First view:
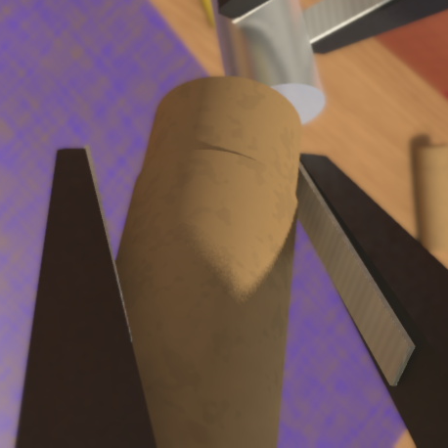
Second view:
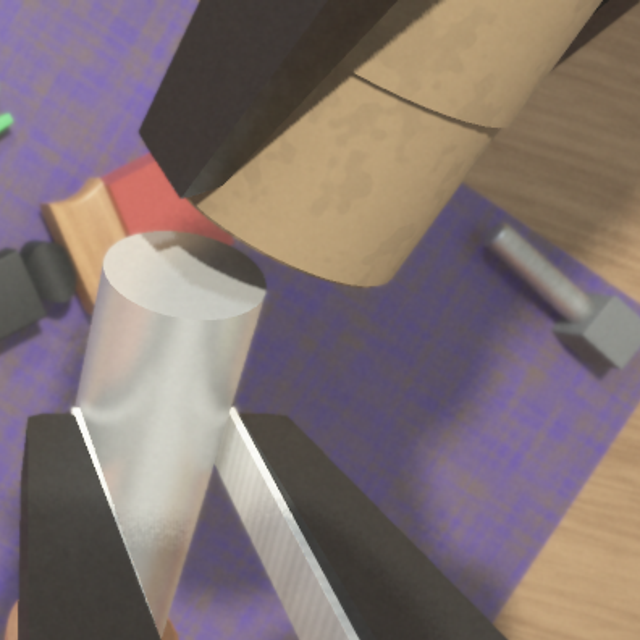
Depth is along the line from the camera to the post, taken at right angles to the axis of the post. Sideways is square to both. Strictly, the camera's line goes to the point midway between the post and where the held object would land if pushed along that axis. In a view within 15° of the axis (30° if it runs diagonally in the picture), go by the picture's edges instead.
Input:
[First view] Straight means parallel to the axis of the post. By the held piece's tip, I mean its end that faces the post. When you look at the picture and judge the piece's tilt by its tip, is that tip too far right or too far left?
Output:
The tip is too far right.

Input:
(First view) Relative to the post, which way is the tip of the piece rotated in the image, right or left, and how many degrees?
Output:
Right, 13.4 degrees

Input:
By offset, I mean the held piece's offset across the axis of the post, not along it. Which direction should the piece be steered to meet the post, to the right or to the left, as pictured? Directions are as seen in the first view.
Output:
It should be steered to the right.

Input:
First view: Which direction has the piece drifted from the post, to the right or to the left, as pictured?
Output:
It has drifted to the left.

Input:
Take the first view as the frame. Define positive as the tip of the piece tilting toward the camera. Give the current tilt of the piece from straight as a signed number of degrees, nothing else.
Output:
-13.3

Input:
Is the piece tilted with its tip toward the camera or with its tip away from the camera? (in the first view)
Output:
It's tilted 13.3° with its tip away from the camera.

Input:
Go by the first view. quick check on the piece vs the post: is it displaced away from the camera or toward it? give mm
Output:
toward the camera, 3.5 mm

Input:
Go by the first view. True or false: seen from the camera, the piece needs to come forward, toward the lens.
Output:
False
